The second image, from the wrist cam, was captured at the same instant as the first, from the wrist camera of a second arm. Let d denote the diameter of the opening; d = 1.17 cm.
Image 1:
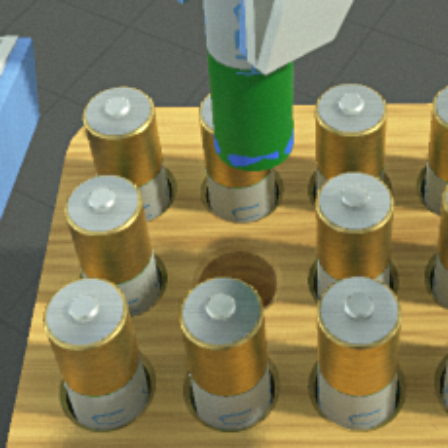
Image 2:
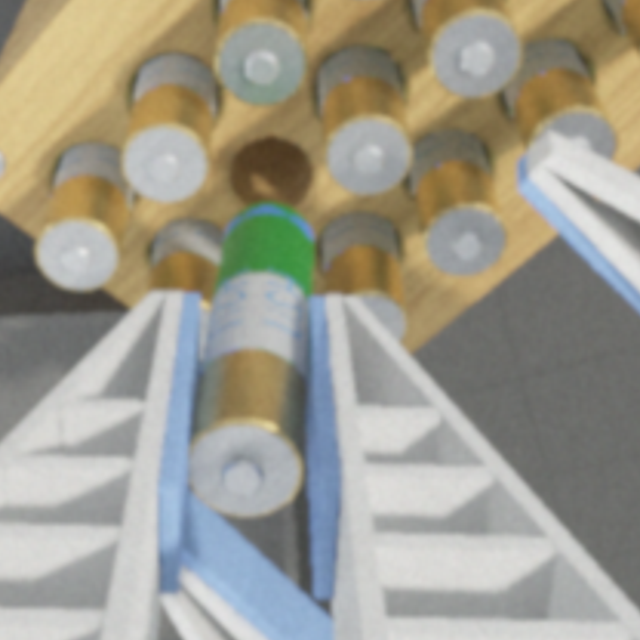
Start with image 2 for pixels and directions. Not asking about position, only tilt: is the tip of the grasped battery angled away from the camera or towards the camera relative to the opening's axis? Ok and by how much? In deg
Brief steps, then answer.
If it were straight, the grasped battery would be seen about 31° from end-on
It's seen about 27° from end-on
Its tail end leans 31 - 27 = 4° towards the camera, so its tip points away from the camera
So: 4° away
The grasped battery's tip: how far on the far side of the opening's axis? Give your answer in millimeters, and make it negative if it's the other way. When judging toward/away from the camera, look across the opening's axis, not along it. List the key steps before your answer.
Image 2: tip at (269, 242), opening at (271, 178)
Image 1: tip at (254, 145), opening at (237, 281)
Let g be the gap along the axis, d the offset away from image 2's camera, and s the offset to the right in image 2
s ≈ -0.2 mm
In image 2 it looks 7.4 mm out along the axis: 0.46 g + 0.89 d = 7.4
In image 1 it looks 17.3 mm out along the axis: 0.56 g - 0.46 d - 0.68 s = 17.3
Solving: g = 26.3 mm, d = -5.3 mm
So: -5.3
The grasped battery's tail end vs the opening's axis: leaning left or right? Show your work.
Tip at (269, 242)
30 mm back along its center line: (253, 382)
If it were straight, that would be at (267, 401)
The difference has a component of 14.6 px left
At about 10.39 px/mm, that's 14.6 / 10.39 = 1.4 mm
Its tail end leans asin(1.4 / 30) = 3° that way, so its tip points right
So: Left
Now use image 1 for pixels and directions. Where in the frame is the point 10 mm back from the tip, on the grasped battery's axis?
(251, 88)
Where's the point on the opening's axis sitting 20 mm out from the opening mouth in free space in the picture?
(227, 196)
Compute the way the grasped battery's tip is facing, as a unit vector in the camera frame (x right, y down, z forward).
[0.02, 0.76, 0.65]
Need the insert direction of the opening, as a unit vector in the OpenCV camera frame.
[0.04, 0.70, 0.71]
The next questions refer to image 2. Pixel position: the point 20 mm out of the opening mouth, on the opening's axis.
(270, 254)
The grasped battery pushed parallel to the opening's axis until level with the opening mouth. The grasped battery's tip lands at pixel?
(269, 142)
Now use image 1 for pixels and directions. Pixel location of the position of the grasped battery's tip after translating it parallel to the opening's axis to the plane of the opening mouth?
(263, 259)
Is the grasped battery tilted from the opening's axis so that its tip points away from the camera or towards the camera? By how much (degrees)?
5° towards
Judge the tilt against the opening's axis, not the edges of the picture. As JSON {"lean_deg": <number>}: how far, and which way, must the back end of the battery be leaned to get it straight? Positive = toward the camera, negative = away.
{"lean_deg": 5}
